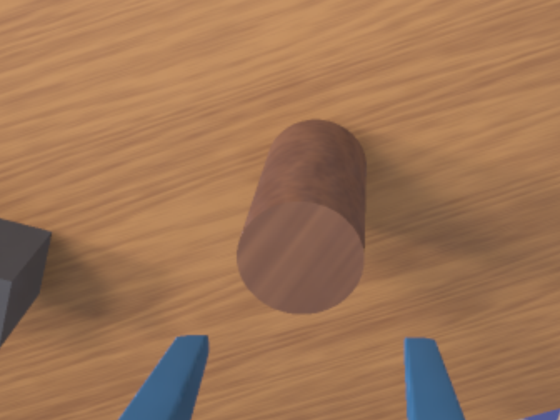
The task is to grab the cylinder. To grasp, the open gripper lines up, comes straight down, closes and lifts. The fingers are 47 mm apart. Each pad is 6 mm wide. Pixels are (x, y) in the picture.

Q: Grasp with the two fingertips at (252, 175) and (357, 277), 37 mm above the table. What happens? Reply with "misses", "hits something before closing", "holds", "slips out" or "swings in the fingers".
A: holds
